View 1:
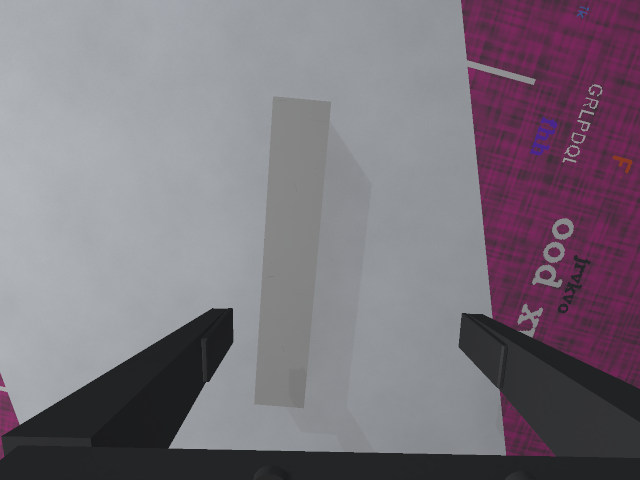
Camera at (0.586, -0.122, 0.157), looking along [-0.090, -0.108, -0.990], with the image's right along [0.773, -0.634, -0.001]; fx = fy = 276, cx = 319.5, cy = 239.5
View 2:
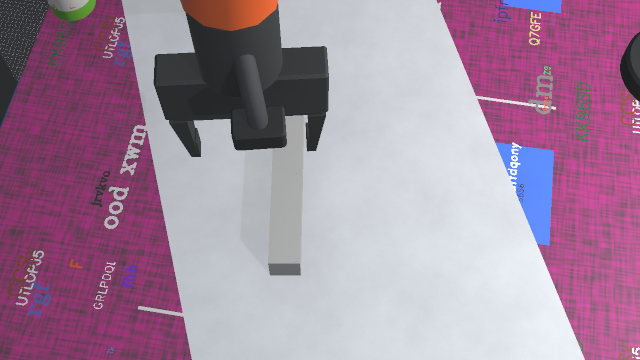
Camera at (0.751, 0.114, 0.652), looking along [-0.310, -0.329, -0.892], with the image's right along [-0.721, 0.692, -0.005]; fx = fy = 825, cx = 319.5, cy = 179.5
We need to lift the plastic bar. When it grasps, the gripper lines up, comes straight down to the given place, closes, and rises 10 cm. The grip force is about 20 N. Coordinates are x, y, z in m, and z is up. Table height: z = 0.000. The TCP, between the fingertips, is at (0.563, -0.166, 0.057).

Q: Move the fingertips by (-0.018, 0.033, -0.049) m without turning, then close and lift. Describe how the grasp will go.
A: It's held firmly, and lifts cleanly.

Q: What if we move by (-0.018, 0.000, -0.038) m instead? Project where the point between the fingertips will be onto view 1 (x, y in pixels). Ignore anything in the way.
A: (313, 314)

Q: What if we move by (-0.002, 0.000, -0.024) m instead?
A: (338, 306)

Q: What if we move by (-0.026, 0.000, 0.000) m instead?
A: (294, 367)

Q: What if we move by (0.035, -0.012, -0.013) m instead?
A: (425, 283)
